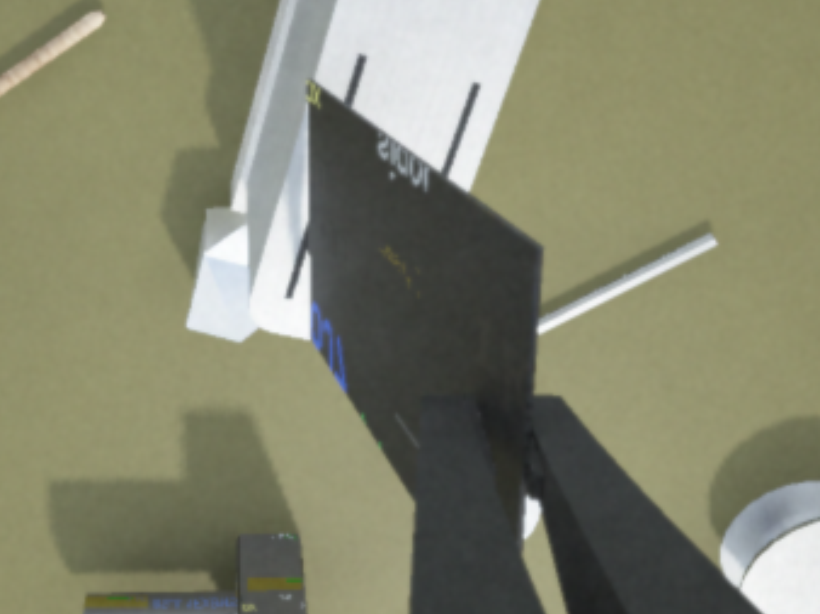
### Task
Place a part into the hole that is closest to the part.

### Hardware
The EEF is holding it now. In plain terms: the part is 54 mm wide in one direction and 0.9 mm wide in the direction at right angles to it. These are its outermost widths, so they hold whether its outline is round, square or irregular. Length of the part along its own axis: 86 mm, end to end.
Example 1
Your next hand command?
Swing the part's rear end 13° left and 3° to the far side, pivoting on its tip. Twist it 15° clockwise, as seen from its rear end. Move the part 3.7 mm right and 4.0 mm to the near side. Then push it straight in.
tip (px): (310, 212)
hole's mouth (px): (323, 183)
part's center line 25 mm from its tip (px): (352, 261)
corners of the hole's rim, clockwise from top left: (357, 55), (367, 57), (292, 298), (284, 296)
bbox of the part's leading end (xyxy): [307, 85, 313, 329]
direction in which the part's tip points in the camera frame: [-0.27, -0.27, 0.92]
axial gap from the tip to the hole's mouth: 3.7 mm
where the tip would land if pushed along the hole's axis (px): (308, 204)
